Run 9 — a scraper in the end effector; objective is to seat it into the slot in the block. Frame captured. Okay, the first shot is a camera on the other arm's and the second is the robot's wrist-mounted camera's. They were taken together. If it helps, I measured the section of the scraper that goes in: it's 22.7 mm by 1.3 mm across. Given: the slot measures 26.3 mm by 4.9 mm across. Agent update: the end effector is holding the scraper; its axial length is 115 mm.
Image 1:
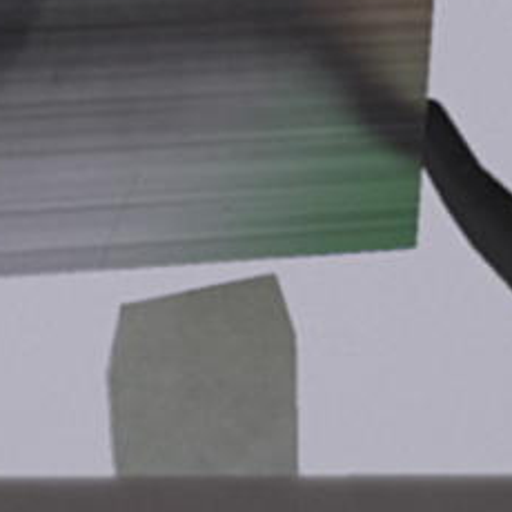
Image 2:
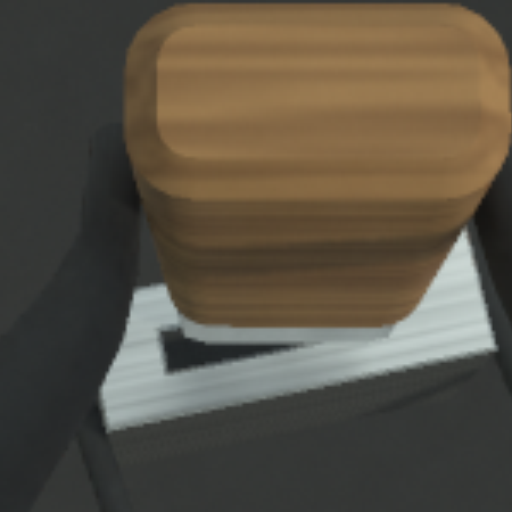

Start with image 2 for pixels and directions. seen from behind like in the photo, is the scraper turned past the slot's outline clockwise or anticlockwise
clockwise

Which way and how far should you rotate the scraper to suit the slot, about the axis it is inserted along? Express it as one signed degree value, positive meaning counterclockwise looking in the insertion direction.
+12.3°

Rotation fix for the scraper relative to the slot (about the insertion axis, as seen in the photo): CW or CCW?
CCW

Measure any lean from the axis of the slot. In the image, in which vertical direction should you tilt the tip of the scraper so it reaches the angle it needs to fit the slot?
Down

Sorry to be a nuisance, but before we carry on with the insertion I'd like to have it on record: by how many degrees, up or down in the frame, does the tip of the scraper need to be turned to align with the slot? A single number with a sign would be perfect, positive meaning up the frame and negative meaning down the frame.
-2.5°

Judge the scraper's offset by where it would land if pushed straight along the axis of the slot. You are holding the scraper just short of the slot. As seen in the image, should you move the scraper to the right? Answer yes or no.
No

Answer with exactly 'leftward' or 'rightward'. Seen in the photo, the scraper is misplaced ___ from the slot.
rightward

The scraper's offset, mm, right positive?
1.1 mm

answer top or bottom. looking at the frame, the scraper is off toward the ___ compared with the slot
bottom

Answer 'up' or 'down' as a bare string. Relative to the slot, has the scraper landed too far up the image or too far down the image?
down

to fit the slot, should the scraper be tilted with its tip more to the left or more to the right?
left

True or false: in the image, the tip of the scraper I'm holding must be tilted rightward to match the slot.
False
